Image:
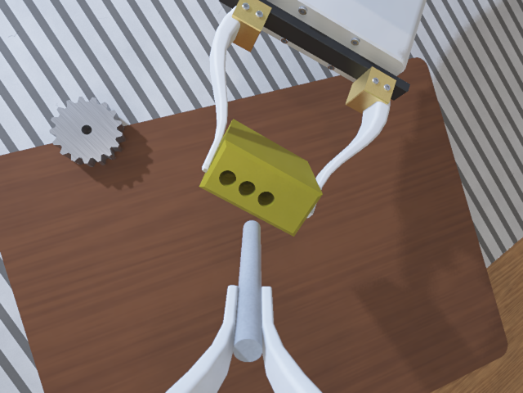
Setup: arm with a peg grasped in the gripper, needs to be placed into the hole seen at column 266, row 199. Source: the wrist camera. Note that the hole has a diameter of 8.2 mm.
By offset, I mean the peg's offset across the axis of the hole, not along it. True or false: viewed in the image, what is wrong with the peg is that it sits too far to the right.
False

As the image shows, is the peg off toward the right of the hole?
No

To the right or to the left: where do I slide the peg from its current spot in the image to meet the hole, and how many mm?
To the right, 6.5 mm

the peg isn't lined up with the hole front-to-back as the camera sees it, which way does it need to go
forward, toward the camera
